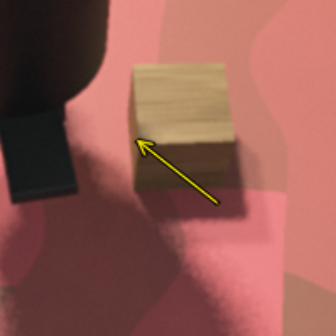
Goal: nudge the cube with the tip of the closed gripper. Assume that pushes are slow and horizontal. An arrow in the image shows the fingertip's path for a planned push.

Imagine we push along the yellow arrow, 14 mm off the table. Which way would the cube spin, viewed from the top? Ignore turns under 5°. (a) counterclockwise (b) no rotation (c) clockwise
c
